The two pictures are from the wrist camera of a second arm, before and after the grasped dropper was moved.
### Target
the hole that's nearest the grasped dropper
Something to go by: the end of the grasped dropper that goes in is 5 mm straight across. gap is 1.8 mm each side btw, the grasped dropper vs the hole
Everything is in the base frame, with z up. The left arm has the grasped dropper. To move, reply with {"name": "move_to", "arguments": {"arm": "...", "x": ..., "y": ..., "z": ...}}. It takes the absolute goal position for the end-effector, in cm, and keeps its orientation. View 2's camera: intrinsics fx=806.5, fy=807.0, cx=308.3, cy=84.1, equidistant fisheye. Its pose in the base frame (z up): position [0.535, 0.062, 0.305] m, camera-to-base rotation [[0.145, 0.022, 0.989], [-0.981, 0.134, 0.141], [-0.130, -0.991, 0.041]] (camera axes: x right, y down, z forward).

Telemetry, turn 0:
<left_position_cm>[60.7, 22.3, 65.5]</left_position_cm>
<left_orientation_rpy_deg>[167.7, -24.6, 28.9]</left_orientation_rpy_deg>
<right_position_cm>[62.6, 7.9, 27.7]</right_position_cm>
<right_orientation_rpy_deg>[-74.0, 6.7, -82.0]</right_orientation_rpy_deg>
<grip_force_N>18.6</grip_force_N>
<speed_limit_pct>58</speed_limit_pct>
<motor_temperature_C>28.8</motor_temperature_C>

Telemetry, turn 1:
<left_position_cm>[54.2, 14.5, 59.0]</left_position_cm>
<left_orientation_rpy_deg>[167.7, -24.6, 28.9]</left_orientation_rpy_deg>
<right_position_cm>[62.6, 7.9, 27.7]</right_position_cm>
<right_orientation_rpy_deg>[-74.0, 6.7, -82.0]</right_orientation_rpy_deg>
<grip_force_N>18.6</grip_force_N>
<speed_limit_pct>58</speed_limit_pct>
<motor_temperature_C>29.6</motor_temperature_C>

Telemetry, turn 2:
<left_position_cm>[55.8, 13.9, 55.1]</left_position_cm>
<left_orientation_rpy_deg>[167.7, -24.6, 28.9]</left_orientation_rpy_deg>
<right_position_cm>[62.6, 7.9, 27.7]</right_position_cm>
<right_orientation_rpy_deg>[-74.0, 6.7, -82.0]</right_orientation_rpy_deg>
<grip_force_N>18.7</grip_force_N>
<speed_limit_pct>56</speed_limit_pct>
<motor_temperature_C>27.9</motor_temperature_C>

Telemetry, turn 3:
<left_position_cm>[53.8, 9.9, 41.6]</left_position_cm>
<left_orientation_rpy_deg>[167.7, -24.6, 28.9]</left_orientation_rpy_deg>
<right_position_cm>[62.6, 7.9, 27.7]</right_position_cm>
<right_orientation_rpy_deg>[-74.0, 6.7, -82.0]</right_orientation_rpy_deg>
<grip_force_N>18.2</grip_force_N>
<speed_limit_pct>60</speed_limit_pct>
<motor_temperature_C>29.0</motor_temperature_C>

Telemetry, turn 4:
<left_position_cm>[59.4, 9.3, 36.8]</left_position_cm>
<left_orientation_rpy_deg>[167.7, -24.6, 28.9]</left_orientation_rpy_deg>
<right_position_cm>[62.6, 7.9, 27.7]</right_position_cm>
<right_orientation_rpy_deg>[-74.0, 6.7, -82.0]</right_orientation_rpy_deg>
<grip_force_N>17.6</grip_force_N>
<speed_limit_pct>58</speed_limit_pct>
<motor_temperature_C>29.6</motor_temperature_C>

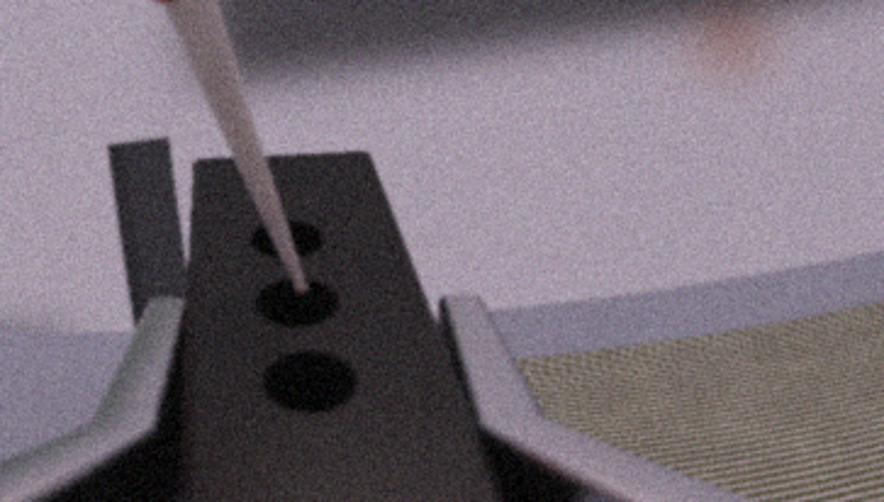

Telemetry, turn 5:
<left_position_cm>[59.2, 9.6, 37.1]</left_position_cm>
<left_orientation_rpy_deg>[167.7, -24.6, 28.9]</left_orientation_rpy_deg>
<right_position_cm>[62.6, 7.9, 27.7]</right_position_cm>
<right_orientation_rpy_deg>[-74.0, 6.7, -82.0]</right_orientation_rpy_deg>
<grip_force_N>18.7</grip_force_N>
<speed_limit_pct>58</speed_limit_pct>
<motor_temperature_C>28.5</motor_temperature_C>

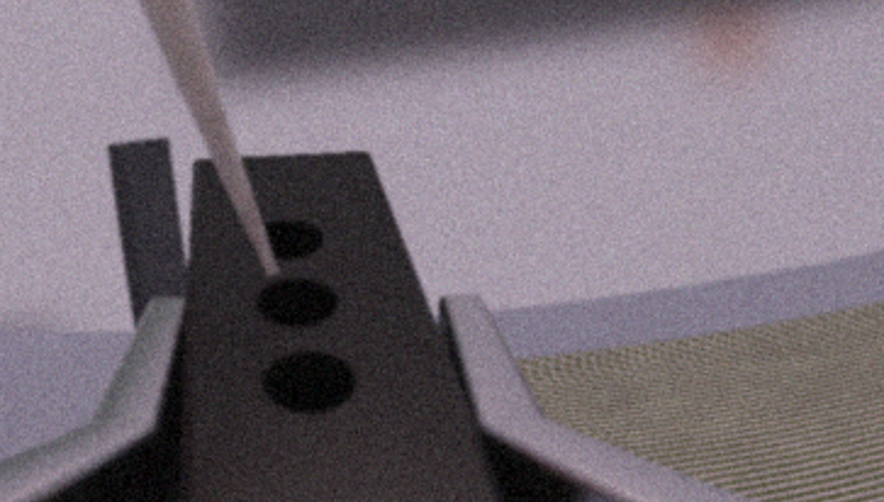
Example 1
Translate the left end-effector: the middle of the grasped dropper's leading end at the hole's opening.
{"name": "move_to", "arguments": {"arm": "left", "x": 59.3, "y": 9.4, "z": 36.8}}
